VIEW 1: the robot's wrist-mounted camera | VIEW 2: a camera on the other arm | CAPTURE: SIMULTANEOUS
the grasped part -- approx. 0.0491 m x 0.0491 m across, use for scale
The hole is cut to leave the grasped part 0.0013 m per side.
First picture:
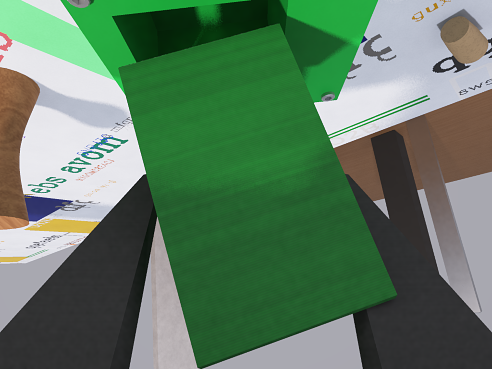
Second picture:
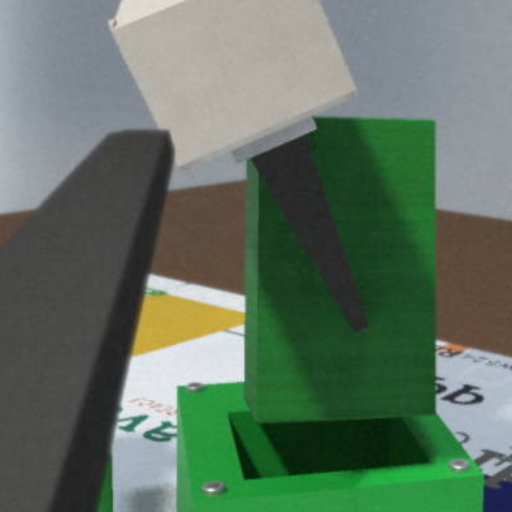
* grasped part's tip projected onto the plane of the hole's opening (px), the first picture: (206, 67)
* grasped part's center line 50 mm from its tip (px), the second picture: (335, 236)
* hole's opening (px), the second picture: (324, 436)
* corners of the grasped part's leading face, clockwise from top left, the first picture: (120, 66), (276, 23), (266, 104), (159, 136)
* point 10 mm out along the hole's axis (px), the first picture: (213, 86)
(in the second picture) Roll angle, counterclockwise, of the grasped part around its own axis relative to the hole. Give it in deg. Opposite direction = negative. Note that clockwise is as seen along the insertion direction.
-2
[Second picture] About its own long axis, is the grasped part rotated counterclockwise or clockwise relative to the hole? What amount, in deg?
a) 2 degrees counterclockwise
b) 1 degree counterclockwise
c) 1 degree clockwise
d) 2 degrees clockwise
d
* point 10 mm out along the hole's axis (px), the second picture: (324, 403)
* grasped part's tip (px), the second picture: (334, 407)
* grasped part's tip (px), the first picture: (208, 89)
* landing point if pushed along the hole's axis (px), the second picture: (334, 438)
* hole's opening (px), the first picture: (211, 62)
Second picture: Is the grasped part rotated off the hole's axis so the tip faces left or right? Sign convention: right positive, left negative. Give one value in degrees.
1
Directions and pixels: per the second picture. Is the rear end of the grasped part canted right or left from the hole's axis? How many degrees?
left, 1 degree
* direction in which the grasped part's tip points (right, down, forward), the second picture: [0.01, 1.00, -0.08]
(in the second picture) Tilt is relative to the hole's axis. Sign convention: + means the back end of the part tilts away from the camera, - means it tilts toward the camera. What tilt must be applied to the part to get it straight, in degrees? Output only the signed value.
-12
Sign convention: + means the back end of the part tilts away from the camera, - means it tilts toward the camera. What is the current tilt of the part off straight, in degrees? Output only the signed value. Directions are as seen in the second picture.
+12
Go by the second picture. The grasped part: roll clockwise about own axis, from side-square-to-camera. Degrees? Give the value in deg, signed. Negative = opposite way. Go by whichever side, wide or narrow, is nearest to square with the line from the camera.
-8
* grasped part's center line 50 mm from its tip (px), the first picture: (252, 219)
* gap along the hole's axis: 9.4 mm
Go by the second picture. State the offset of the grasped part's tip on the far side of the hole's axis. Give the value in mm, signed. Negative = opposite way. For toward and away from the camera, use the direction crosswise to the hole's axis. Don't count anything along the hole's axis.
-1.8
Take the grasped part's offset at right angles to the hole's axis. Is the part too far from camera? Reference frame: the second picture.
No
